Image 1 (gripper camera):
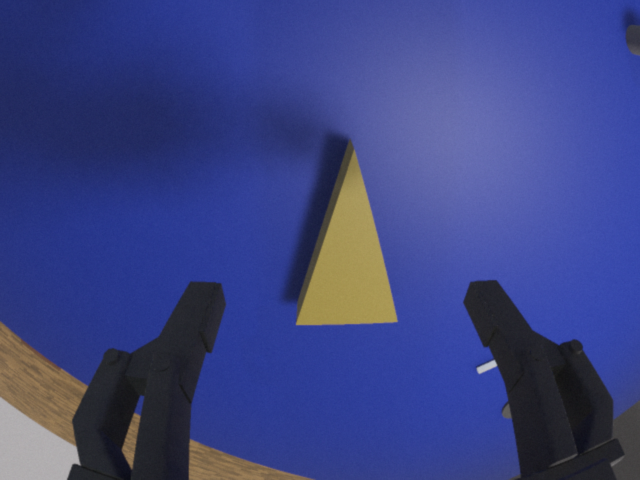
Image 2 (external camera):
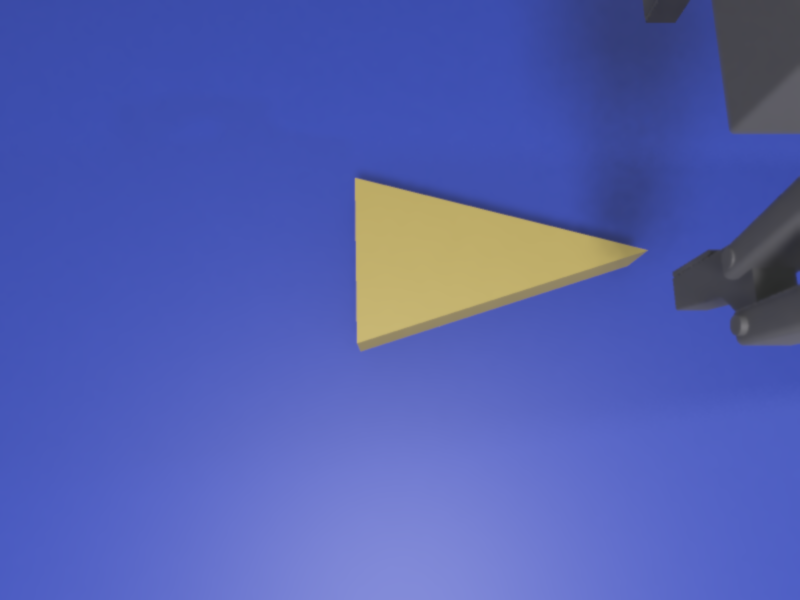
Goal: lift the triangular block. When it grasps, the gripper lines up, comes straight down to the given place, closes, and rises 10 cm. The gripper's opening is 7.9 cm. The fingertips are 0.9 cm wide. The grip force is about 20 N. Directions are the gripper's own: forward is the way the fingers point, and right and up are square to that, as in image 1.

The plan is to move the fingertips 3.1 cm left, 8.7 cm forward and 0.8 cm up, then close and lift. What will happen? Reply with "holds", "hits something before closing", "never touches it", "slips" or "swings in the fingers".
hits something before closing
